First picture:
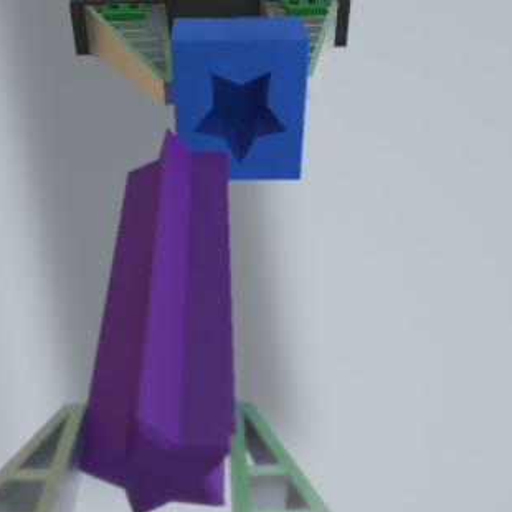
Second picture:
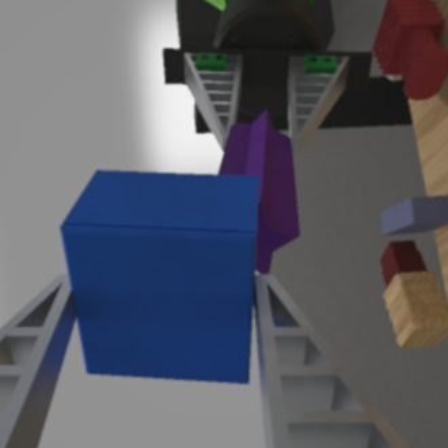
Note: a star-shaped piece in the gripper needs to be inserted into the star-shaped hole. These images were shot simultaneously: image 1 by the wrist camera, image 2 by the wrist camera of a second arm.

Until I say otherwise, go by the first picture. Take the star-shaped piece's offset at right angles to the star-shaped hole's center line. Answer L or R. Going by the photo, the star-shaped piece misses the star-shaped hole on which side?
L
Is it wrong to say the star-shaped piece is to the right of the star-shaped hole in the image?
Yes
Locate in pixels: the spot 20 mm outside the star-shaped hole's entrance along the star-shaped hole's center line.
[242, 138]
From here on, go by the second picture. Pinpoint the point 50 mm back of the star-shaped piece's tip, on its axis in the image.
[254, 184]
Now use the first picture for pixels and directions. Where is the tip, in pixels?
[181, 175]
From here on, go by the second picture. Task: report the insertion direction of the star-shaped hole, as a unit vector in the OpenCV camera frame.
[-0.09, 0.56, -0.82]
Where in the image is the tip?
[249, 240]
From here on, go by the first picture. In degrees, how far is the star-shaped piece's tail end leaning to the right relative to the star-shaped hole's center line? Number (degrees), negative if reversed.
0
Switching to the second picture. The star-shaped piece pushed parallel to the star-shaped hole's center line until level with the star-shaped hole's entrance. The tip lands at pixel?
[246, 279]
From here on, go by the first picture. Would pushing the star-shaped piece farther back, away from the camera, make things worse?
Yes
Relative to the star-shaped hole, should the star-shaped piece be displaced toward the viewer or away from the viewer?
Toward the viewer
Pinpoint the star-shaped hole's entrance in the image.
[239, 115]
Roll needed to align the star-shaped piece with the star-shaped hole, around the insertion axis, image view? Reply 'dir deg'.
ccw 25
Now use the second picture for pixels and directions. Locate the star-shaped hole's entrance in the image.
[180, 244]
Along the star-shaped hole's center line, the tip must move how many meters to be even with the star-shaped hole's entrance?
0.0209 m
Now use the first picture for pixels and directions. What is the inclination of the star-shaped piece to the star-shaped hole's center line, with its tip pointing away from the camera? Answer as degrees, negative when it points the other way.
-5
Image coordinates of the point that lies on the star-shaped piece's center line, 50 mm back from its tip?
[174, 275]
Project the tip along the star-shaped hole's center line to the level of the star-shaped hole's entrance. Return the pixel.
[183, 148]
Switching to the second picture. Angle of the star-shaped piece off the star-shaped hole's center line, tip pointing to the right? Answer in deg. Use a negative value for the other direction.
-1
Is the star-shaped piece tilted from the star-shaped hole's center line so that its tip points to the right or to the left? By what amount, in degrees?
Left, 1 degree
